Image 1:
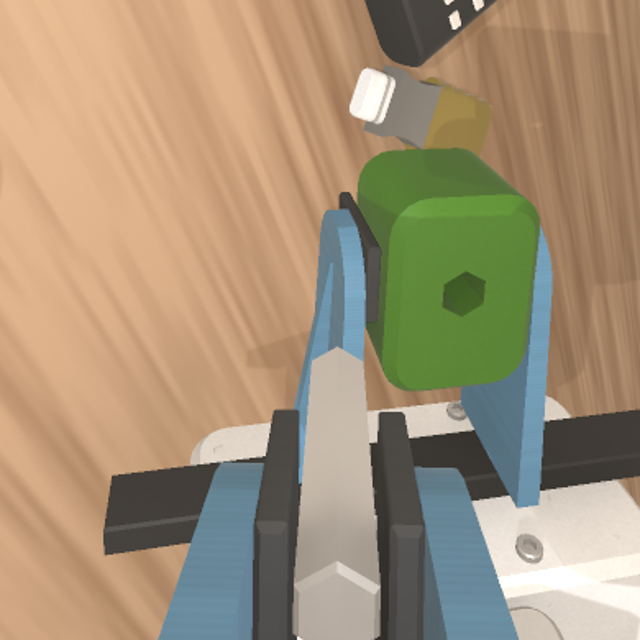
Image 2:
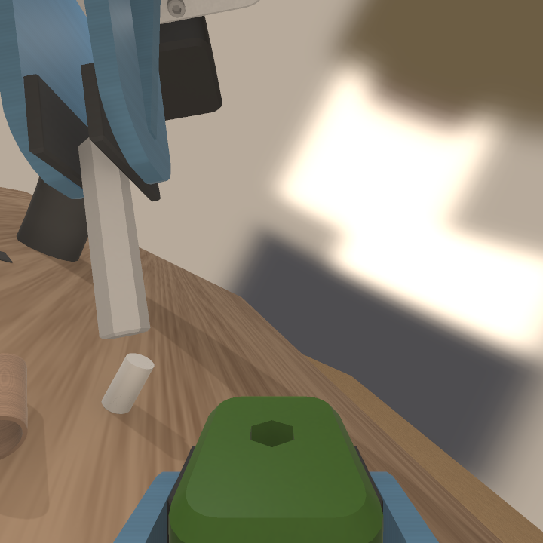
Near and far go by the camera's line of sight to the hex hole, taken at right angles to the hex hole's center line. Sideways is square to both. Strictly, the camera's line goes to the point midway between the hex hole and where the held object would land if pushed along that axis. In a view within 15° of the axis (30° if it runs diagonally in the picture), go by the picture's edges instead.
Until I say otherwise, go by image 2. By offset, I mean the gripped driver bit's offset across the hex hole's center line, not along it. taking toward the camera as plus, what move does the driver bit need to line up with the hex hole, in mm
+6.5 mm

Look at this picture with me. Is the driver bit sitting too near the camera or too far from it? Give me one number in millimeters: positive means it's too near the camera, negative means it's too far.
-6.5 mm

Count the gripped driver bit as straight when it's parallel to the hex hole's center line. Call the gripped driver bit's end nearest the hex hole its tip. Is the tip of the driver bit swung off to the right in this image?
Yes.

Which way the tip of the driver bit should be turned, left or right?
It should be turned to the left.

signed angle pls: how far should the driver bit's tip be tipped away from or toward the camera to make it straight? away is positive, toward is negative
+13°

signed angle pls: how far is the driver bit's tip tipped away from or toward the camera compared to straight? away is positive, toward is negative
-13°

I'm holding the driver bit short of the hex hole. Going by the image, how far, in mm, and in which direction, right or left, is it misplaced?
24.3 mm, left
